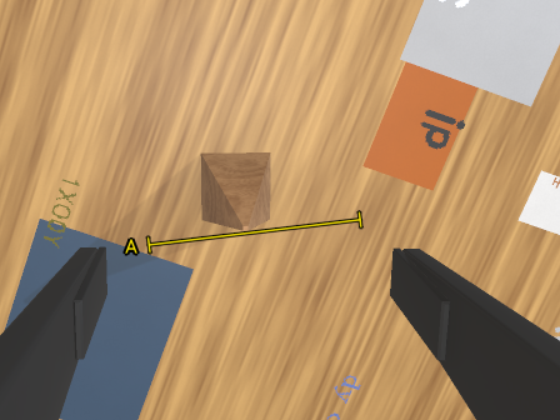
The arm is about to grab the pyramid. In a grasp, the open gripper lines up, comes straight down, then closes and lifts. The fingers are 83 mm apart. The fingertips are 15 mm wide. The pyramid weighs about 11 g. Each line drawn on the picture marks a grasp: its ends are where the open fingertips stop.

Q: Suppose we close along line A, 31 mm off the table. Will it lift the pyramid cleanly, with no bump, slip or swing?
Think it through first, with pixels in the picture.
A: Open fingertips: [149, 244] and [360, 219]
Way in: clear.
The fingers overlap it by 16 mm from their tips.
Width at the pads: 13 mm
Once gripped, the pads press on it about 15° from head-on.
Weight: about 11 g
Center of mass: [238, 195], 5 mm horizontally from the middle of where it's gripped
The pads can hold that.
Answer: Yes.
